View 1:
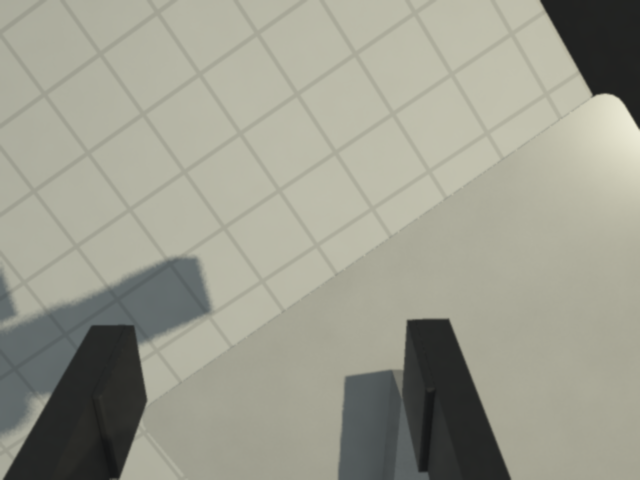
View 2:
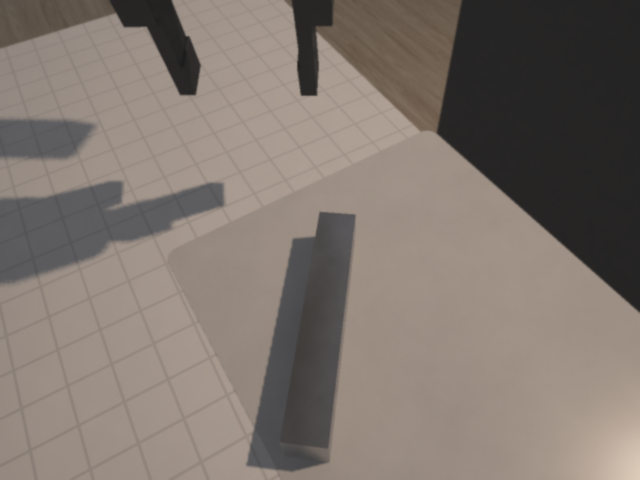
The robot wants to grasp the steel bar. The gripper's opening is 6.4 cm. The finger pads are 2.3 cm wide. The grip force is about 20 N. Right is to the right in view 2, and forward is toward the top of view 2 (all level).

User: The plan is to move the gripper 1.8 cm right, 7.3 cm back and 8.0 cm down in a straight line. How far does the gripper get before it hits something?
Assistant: About 9.3 cm
